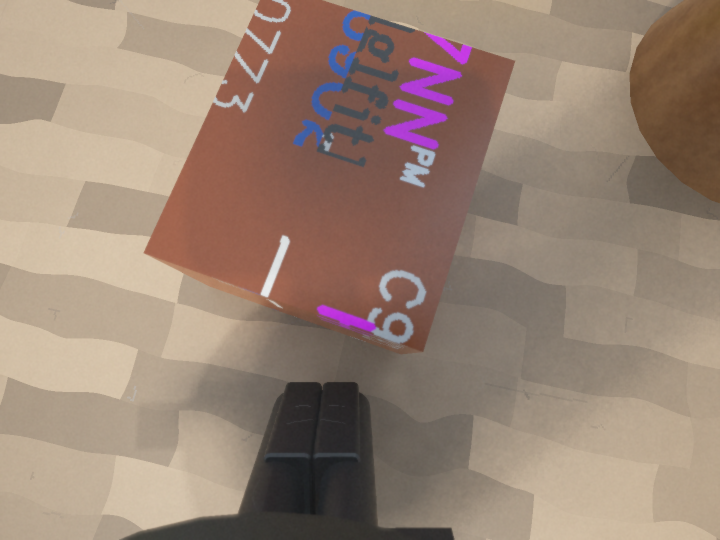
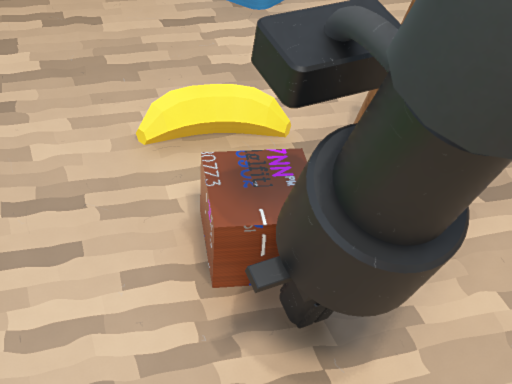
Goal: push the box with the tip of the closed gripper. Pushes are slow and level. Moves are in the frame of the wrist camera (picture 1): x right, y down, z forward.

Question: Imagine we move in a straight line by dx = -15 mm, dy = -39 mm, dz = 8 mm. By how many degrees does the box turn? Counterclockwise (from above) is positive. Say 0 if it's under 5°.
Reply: -16
